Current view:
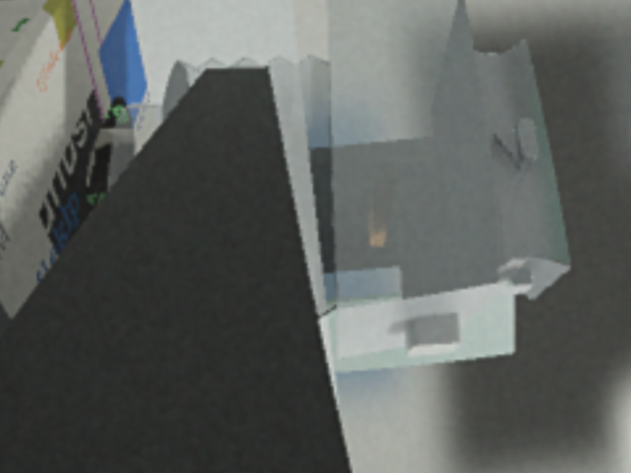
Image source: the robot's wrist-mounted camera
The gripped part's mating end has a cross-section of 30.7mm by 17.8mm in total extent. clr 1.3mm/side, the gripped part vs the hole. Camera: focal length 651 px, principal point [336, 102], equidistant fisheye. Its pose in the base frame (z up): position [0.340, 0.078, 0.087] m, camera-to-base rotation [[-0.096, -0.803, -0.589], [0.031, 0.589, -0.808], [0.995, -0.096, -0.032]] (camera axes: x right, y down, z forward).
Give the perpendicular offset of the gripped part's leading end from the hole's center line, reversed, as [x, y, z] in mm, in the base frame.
[-2.7, -7.8, -0.2]
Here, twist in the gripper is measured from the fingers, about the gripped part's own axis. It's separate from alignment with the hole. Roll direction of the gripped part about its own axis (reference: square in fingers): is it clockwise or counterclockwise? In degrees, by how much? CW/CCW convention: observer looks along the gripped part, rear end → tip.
Counterclockwise, 24°
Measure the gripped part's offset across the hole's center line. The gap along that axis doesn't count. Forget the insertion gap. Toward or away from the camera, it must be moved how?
Away from the camera
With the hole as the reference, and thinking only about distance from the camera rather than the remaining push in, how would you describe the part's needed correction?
Further from the camera
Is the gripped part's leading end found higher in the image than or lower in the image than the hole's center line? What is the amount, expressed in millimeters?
Lower, 3 mm
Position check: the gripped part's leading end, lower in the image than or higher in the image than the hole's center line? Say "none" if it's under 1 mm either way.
Lower
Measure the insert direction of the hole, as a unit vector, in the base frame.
[0.08, 0.00, -1.00]
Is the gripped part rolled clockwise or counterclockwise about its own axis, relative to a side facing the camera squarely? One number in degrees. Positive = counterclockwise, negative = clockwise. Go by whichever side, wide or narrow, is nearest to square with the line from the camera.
-23
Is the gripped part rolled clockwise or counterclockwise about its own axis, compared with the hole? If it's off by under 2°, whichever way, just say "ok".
Counterclockwise
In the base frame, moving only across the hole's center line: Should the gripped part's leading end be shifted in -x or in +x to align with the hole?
-x
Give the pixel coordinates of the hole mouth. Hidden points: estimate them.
[113, 166]
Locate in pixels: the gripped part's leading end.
[123, 182]
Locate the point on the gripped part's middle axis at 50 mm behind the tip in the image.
[395, 176]
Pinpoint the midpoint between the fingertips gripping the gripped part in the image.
[251, 169]
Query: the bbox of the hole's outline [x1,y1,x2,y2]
[87, 95, 134, 241]
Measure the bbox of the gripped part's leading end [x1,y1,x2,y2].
[105, 108, 139, 259]
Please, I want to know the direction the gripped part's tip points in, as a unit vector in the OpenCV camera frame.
[-1.00, 0.03, -0.02]
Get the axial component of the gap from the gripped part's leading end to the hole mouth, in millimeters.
5 mm
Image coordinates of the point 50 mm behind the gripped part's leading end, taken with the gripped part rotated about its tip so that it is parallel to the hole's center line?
[395, 176]
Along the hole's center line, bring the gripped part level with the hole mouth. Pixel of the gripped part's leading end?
[101, 182]
